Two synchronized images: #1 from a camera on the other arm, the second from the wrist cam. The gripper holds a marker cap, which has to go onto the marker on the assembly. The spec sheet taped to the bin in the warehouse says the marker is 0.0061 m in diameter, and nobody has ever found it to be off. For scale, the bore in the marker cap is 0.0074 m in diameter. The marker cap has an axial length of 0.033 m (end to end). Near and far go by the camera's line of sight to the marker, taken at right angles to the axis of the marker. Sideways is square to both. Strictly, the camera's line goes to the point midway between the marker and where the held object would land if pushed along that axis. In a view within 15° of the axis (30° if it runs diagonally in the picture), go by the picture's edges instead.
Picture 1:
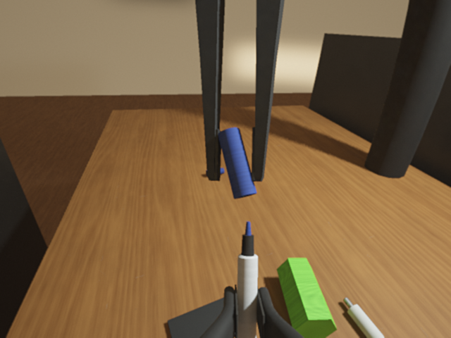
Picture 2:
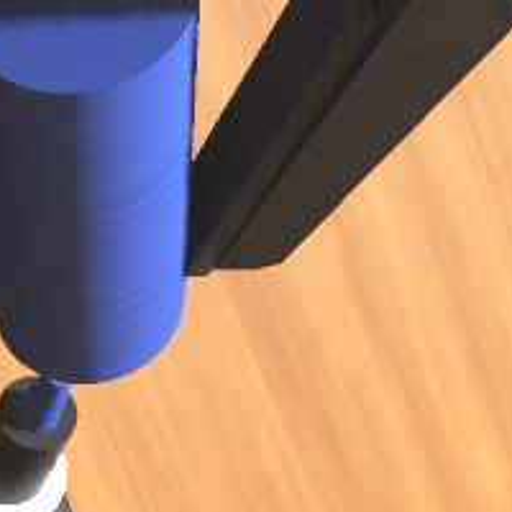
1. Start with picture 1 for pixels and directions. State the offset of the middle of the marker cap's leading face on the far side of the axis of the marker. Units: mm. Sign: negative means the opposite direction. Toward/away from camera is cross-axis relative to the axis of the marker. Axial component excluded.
-0.5

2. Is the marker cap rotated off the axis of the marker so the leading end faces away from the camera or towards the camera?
towards

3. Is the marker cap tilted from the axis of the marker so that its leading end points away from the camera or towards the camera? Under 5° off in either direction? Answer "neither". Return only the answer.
neither

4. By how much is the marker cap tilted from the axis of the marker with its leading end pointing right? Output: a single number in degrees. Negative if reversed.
16

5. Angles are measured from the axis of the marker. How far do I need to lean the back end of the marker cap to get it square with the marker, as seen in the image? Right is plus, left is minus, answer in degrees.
16°
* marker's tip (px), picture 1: [248, 221]
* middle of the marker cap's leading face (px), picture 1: [245, 196]
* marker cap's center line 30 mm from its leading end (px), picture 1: [230, 137]
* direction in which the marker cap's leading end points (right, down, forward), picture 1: [0.23, 0.95, -0.19]
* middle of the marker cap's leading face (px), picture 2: [88, 301]
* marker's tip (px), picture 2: [60, 373]
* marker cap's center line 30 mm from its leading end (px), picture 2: [78, 20]
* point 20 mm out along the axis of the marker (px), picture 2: [151, 220]
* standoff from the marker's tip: 11.8 mm
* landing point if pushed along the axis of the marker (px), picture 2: [39, 385]
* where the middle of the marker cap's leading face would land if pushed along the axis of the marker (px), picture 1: [244, 221]
